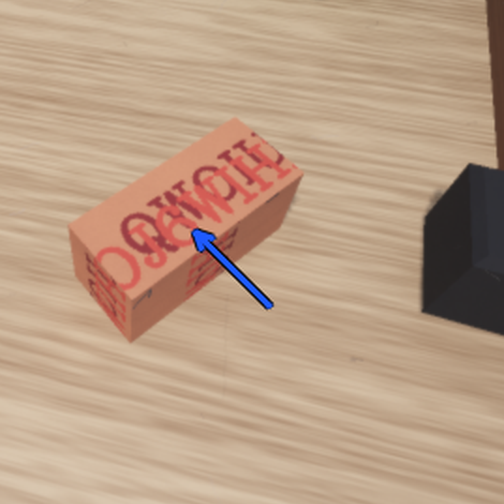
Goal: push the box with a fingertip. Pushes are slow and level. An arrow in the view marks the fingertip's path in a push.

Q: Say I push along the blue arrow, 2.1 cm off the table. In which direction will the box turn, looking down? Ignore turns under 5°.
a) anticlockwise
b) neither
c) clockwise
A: b
